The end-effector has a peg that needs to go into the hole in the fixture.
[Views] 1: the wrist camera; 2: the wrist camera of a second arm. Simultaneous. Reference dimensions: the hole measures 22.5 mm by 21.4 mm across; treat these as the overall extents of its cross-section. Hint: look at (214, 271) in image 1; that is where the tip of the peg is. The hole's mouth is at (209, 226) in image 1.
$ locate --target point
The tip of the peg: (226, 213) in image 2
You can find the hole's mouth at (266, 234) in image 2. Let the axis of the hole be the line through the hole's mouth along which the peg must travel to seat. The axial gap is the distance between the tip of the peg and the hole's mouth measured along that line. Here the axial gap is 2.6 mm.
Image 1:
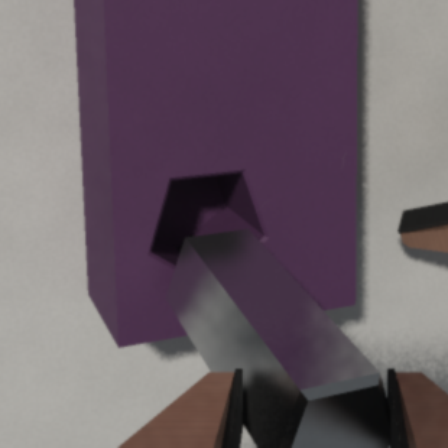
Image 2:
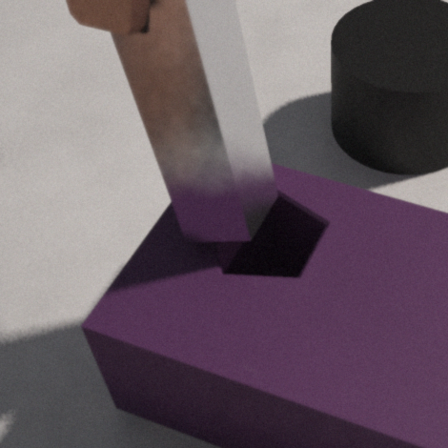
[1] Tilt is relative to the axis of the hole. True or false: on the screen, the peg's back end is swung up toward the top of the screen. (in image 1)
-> False

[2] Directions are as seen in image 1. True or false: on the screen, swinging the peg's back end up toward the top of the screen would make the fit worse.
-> False

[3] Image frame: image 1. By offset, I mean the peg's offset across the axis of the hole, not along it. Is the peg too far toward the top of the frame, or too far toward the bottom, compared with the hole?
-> Too far toward the bottom

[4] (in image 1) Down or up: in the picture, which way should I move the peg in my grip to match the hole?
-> up
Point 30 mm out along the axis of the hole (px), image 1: (268, 278)
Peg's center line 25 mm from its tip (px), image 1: (263, 336)
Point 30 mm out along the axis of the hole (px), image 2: (253, 111)
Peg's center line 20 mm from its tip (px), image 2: (202, 131)
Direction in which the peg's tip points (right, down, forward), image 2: [0.10, 0.66, 0.74]
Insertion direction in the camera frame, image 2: [-0.01, 0.64, 0.77]
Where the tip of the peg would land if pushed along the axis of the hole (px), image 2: (228, 222)
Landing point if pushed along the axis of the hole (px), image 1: (210, 267)

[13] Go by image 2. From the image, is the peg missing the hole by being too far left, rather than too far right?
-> Yes
